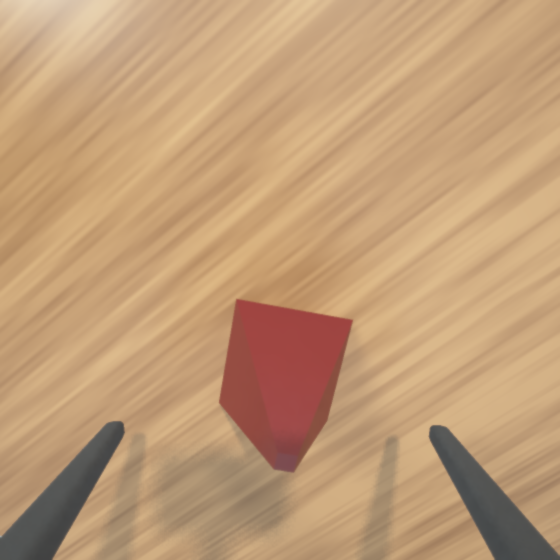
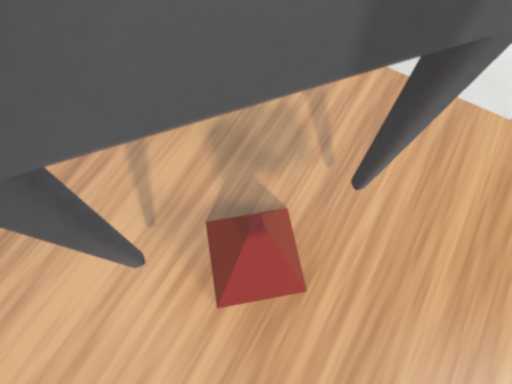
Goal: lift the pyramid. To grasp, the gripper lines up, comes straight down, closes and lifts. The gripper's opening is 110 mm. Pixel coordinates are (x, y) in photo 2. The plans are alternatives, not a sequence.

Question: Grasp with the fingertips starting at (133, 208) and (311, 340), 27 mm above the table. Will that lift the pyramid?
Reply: No

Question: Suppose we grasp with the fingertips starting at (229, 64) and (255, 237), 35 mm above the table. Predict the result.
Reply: A finger hits the pyramid on the way in.

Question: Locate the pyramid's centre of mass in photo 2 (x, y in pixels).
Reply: (254, 247)

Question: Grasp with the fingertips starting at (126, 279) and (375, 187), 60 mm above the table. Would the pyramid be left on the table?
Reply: Yes

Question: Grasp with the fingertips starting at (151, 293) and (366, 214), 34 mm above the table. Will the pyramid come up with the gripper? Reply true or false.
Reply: true

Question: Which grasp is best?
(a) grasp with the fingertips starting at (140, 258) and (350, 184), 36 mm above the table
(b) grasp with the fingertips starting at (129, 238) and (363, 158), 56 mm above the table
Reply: (a)

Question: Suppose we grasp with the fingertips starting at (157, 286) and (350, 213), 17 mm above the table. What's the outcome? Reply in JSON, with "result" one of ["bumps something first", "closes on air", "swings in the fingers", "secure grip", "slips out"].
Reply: {"result": "secure grip"}

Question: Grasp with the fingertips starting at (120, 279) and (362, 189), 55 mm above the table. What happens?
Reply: It's held firmly, and lifts cleanly.

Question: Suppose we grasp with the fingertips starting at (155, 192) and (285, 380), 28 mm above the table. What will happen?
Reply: The fingers miss it, and close on air.

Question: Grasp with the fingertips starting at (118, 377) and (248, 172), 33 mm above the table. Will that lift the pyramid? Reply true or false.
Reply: false
